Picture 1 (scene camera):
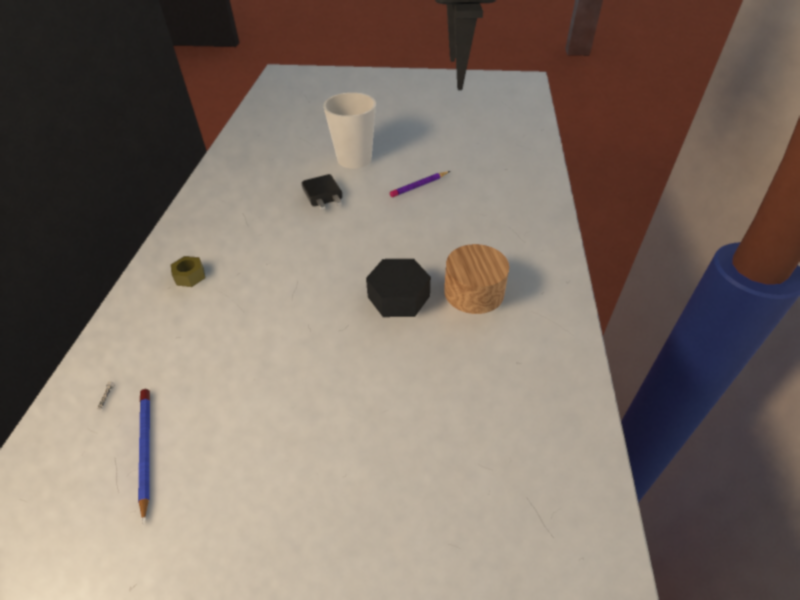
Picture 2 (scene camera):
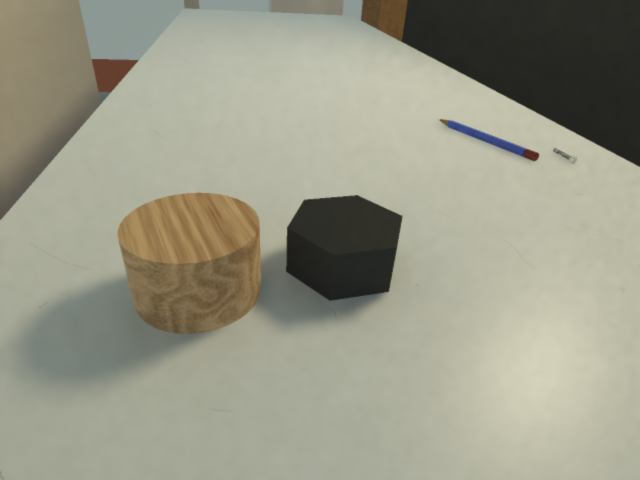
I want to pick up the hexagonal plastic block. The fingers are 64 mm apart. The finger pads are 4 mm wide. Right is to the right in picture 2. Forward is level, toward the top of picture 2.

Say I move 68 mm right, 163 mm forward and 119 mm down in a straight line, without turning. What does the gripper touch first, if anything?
Nothing
